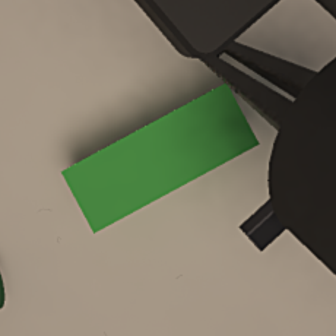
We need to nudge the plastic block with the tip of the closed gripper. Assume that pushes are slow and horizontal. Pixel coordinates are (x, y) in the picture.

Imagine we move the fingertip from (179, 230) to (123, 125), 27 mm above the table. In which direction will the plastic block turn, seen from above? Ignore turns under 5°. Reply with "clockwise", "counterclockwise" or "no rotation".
clockwise
